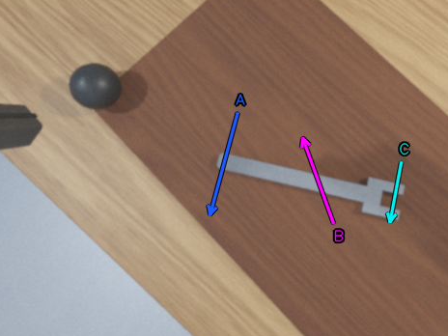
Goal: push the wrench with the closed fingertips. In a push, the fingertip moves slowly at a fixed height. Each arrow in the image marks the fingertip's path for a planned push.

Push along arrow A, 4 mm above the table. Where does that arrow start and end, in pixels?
From [237, 113] to [210, 214]

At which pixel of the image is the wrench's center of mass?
[317, 183]

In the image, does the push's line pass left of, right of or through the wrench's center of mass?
Left of it

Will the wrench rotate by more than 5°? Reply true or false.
true
